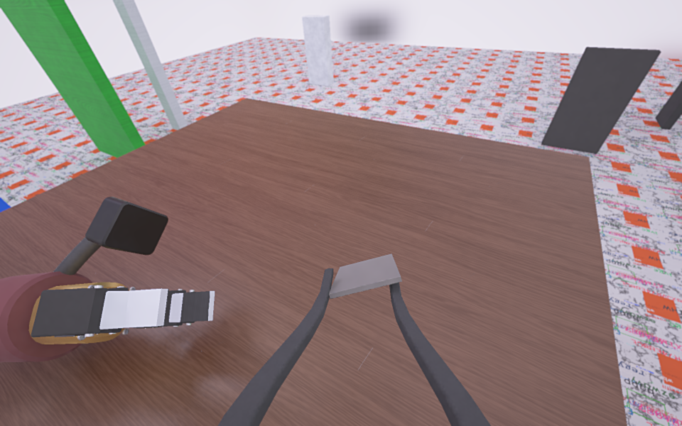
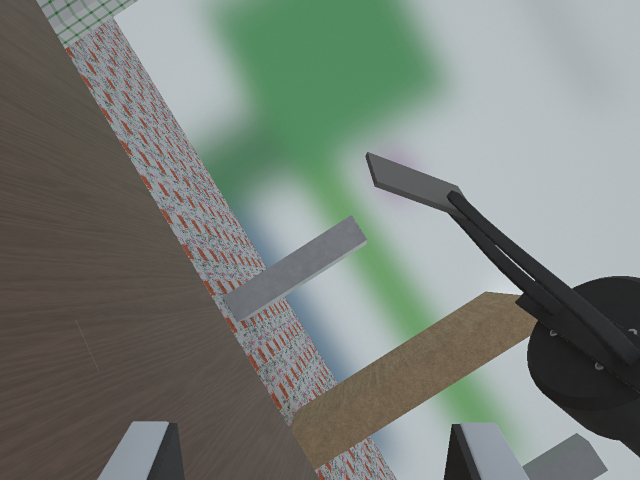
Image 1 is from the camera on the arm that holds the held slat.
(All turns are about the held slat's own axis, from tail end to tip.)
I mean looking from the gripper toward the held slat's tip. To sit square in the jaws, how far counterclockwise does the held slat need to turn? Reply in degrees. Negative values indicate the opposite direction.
-17.3
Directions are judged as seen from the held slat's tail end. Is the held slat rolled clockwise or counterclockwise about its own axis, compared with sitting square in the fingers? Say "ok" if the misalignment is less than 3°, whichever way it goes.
counterclockwise
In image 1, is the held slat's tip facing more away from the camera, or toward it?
away
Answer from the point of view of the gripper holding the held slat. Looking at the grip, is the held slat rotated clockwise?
no
